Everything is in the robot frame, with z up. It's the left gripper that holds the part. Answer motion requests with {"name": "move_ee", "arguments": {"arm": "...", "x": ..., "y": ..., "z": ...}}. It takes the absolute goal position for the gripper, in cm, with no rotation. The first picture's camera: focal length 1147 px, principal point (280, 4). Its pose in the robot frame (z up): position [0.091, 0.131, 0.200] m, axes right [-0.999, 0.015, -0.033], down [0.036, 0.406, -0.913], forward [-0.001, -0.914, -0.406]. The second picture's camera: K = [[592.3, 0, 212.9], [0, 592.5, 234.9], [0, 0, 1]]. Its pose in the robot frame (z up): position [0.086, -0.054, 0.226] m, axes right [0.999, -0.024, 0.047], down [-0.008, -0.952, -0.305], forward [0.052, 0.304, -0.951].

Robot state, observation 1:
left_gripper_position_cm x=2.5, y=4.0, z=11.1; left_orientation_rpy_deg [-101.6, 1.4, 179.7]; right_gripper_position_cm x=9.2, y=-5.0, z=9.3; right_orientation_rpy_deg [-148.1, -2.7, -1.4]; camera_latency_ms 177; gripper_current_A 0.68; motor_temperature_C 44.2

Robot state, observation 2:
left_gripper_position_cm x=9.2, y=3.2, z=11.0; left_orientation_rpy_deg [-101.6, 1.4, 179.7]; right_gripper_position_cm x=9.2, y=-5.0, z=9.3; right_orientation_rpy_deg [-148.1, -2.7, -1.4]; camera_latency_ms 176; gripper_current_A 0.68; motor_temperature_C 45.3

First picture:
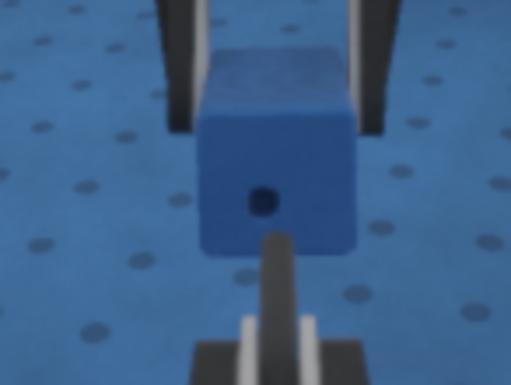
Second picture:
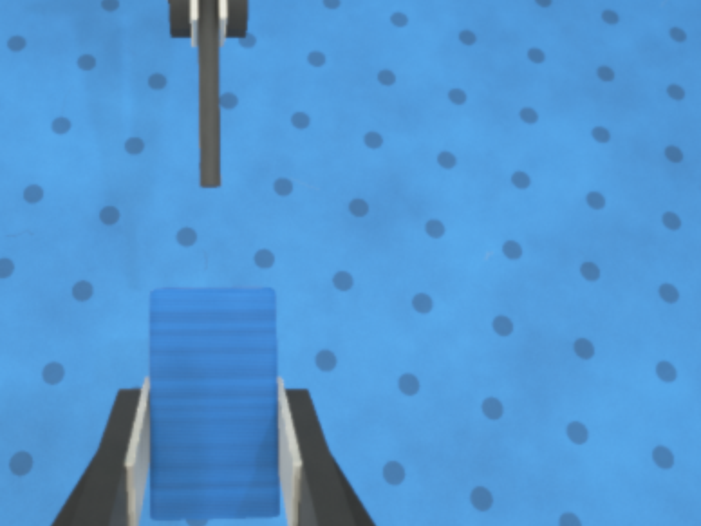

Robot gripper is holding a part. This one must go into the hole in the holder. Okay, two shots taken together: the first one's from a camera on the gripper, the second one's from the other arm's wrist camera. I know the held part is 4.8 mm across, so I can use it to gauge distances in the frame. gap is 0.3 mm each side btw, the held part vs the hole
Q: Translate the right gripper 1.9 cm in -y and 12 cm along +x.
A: {"name": "move_ee", "arguments": {"arm": "right", "x": 21.2, "y": -6.9, "z": 9.3}}
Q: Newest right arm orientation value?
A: [-148.1, -2.7, -1.4]
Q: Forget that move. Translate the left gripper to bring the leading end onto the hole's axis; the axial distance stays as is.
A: {"name": "move_ee", "arguments": {"arm": "left", "x": 9.4, "y": 3.2, "z": 10.8}}
